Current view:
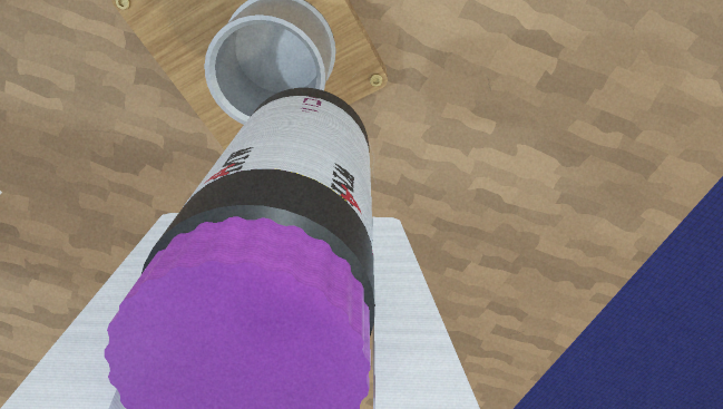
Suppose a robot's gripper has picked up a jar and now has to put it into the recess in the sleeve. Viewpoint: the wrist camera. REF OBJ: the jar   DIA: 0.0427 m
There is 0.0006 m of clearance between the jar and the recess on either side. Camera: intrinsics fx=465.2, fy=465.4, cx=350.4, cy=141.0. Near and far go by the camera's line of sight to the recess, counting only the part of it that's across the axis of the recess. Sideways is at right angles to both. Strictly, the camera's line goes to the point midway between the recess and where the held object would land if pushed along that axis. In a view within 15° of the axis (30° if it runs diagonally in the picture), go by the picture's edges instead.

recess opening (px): (265, 76)
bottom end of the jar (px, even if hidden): (306, 146)
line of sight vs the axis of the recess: 23°
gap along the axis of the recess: 47.5 mm
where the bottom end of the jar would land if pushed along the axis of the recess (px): (319, 95)
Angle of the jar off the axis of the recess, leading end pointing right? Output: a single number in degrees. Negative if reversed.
2
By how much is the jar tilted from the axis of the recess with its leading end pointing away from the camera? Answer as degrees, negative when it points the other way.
6
